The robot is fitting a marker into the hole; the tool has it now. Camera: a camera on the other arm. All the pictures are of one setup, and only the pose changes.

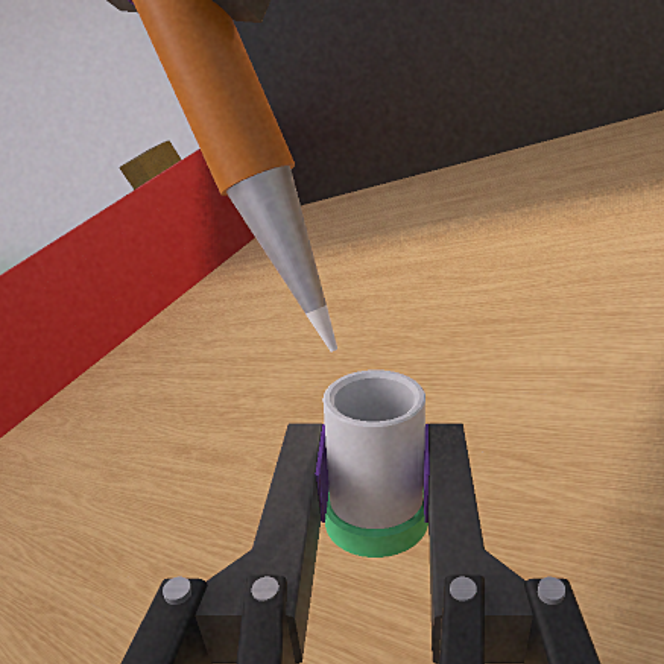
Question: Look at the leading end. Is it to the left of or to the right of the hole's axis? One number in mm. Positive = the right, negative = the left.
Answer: -8
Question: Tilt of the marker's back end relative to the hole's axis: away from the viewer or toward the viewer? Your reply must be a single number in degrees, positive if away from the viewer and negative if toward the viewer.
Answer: 22.0
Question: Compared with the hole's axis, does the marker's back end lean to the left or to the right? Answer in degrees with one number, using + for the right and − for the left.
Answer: -21.3

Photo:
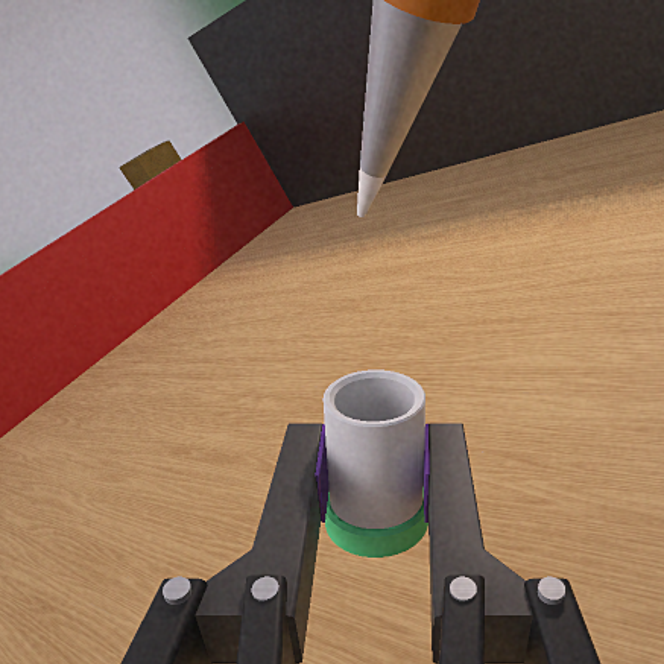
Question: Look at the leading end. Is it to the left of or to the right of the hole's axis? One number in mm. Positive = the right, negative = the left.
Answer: -2
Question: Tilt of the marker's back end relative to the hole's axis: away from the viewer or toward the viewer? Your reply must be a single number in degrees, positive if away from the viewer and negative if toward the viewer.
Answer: -15.9
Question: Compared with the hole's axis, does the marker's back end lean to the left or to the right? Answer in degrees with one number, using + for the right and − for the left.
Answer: 14.6

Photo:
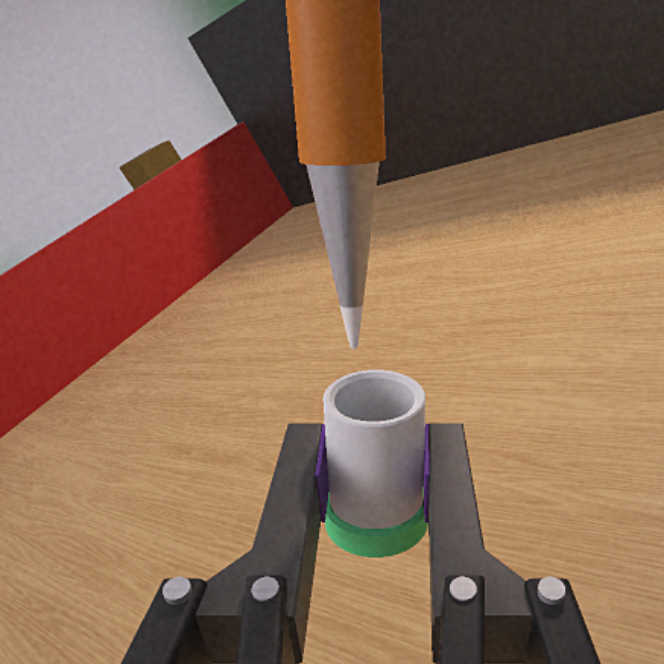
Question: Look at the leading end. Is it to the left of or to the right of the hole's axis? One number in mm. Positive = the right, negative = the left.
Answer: -4
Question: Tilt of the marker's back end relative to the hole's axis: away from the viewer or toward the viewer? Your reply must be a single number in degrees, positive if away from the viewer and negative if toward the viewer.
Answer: 7.2
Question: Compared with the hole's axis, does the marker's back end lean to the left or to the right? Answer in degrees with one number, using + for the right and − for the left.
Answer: -1.4
